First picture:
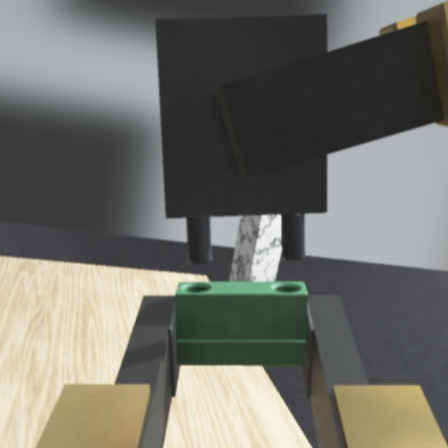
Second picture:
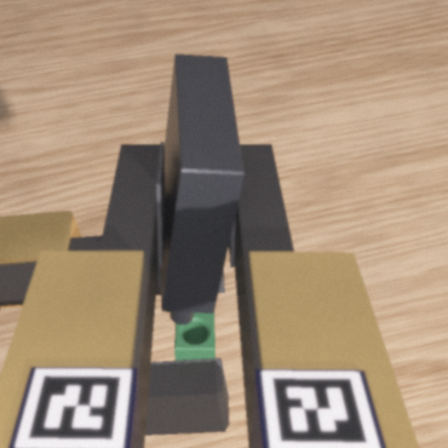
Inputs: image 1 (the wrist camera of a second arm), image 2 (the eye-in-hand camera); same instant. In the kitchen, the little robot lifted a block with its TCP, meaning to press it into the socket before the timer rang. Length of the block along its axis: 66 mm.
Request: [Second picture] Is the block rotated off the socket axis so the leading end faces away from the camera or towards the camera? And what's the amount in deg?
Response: 2 deg towards
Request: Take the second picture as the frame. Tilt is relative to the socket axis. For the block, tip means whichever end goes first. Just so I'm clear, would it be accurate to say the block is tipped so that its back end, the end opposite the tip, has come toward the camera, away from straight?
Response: No
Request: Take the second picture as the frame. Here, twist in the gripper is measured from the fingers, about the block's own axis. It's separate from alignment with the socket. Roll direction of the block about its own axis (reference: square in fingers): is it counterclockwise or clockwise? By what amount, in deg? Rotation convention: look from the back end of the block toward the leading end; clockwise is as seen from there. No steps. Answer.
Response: 3 deg counterclockwise
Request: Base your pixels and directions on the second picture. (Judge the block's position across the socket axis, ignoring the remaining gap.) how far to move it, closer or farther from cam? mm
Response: farther, 1.6 mm
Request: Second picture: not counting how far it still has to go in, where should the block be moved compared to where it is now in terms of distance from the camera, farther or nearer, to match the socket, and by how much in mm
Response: farther, 1.6 mm
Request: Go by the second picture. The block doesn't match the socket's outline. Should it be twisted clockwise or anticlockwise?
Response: clockwise
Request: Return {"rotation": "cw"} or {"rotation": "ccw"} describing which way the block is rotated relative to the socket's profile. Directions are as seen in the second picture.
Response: {"rotation": "ccw"}
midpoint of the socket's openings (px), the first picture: (241, 287)
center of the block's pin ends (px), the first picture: (246, 260)
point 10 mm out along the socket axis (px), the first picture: (241, 256)
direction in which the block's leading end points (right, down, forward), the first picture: [0.03, 0.98, 0.18]
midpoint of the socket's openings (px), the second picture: (195, 292)
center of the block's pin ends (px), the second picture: (179, 277)
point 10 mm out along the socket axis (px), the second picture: (194, 273)
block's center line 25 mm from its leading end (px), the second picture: (188, 222)
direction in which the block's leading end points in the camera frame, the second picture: [-0.09, 0.75, 0.65]
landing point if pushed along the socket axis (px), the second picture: (180, 297)
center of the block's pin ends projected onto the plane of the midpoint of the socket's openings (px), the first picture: (246, 292)
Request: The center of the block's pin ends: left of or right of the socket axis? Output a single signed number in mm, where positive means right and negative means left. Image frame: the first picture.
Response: 1.7
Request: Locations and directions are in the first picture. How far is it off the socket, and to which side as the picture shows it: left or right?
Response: 1.7 mm to the right
